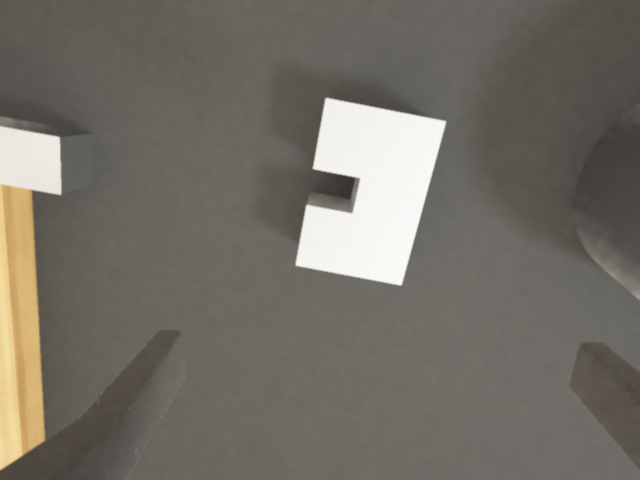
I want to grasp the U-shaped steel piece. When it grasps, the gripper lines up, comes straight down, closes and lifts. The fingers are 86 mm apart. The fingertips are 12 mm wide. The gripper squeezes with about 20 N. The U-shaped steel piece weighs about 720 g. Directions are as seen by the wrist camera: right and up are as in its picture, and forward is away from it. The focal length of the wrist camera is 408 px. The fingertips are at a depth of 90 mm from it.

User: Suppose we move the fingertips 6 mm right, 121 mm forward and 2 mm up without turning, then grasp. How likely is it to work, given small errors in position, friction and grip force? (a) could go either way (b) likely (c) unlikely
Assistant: c
